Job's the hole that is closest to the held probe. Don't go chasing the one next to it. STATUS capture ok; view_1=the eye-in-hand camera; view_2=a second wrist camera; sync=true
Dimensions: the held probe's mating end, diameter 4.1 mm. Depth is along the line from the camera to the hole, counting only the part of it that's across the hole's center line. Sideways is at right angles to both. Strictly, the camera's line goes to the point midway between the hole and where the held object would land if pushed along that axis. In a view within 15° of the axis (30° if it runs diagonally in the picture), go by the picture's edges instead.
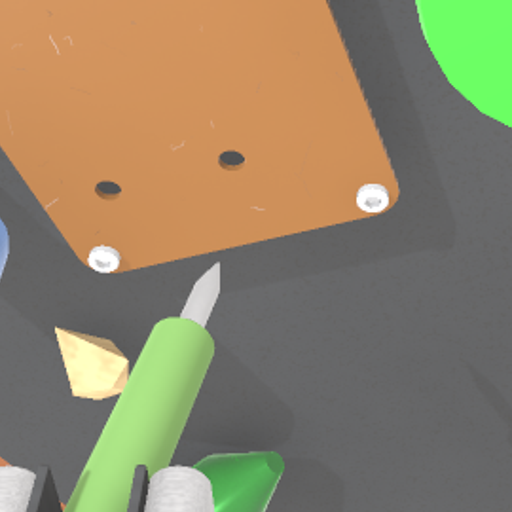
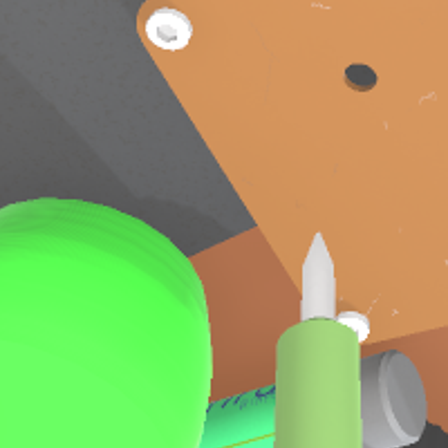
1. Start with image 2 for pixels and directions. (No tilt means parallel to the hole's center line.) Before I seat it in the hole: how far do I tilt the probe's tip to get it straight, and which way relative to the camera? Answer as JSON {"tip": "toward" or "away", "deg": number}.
{"tip": "away", "deg": 4}
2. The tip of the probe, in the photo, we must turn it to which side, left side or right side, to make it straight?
right
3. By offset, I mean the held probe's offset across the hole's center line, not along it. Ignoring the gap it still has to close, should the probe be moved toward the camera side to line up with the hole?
Yes
